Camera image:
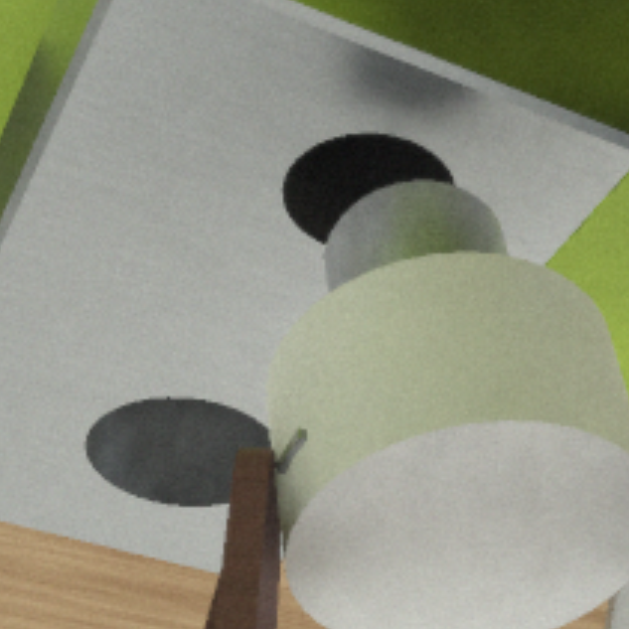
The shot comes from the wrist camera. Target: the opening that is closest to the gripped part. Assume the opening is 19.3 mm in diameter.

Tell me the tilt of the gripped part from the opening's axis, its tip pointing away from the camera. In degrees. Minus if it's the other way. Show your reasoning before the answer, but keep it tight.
If it were straight, the gripped part would be seen about 49° from end-on
It's seen about 43° from end-on
Its rear end leans 49 - 43 = 6° closer to the camera, so its tip points farther from the camera
Answer: 6
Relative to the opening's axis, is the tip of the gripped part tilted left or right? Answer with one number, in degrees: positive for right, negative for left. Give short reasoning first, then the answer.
Tip at (412, 247)
30 mm back along its center line: (457, 468)
If it were straight, that would be at (413, 491)
The difference has a component of 43.1 px right
At about 10.74 px/mm, that's 43.1 / 10.74 = 4.0 mm
Its rear end leans asin(4.0 / 30) = 8° that way, so its tip points left
Answer: -8
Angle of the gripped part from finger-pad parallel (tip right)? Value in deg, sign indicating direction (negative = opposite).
-8
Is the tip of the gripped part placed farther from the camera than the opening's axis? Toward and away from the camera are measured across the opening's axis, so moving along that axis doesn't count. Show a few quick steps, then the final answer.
Tip at (412, 247), opening at (369, 196)
Gap along the axis ≈ 12.2 mm
Pushed straight in, it lands at (412, 161)
Its miss has a component of 35.1 px closer to the camera
Scale that way ≈ 6.43 px/mm
Offset = 35.1 / 6.43 = 5.5 mm
Answer: no
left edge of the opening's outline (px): (282, 195)
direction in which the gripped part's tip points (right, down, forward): [-0.14, -0.78, 0.62]
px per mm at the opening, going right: 9.0
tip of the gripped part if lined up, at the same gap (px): (368, 281)
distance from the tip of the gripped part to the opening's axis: 7.2 mm
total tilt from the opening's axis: 10°
